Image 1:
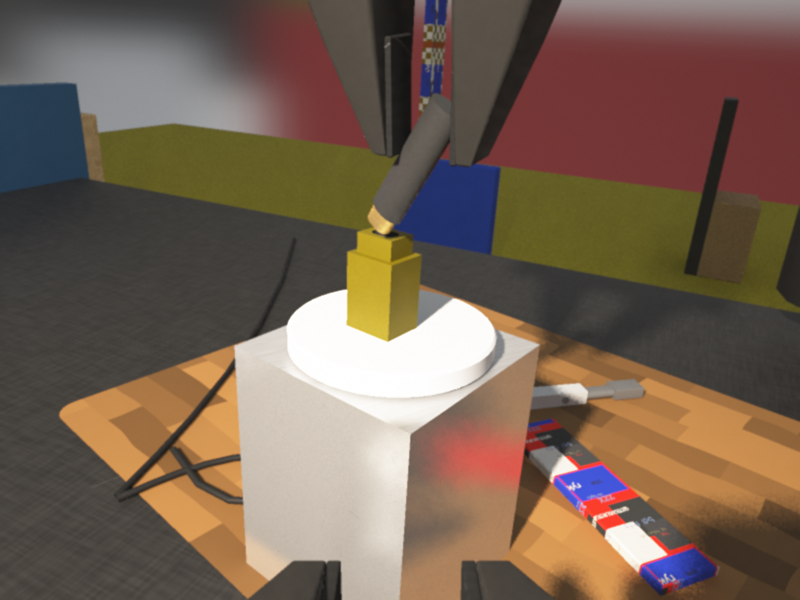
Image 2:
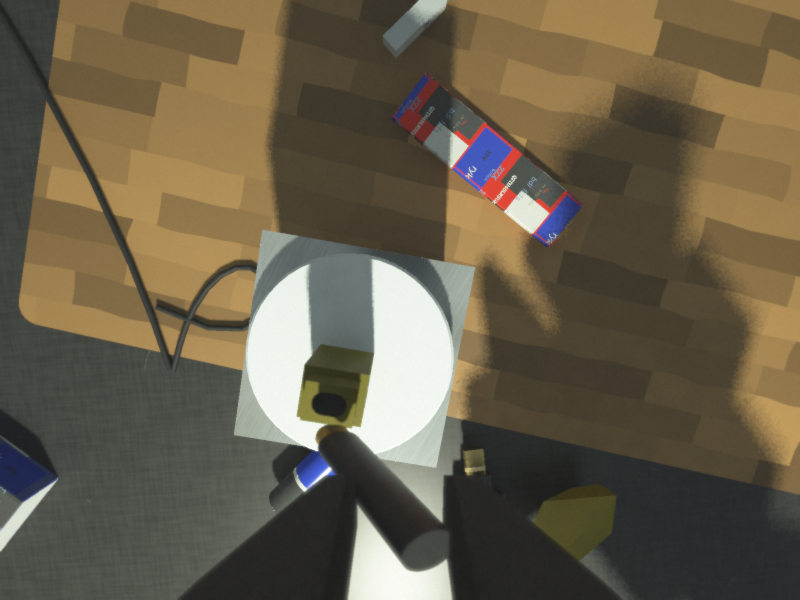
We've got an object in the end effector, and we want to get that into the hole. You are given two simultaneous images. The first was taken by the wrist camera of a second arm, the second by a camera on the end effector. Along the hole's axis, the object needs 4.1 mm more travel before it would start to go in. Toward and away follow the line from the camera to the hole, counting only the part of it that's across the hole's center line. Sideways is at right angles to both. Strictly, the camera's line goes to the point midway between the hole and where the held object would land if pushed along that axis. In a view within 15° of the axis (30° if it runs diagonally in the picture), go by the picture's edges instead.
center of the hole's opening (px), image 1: (385, 233)
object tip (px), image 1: (378, 224)
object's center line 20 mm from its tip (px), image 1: (411, 169)
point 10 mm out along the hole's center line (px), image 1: (386, 199)
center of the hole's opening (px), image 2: (329, 404)
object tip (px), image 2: (330, 434)
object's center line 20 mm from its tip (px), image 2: (370, 481)
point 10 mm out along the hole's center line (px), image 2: (321, 421)
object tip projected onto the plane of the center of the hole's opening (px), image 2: (333, 427)
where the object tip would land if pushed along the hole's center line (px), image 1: (378, 238)

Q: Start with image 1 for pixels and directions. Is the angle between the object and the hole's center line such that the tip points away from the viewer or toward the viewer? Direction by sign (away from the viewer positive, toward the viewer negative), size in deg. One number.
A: 22

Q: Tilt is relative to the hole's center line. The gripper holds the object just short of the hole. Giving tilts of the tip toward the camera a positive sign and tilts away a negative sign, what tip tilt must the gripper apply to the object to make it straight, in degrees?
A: +22°

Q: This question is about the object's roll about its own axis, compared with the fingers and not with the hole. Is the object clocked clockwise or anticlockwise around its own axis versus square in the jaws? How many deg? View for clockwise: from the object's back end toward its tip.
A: clockwise, 17°

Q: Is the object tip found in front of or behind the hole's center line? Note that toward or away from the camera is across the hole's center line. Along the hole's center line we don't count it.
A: in front

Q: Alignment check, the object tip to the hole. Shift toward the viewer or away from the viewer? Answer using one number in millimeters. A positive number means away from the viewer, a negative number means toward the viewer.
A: 5.5

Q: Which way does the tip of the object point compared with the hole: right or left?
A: Left

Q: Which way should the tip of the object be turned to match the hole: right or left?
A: Right

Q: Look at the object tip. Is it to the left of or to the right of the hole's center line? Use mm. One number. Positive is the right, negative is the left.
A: -2.0

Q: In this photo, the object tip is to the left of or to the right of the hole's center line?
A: left
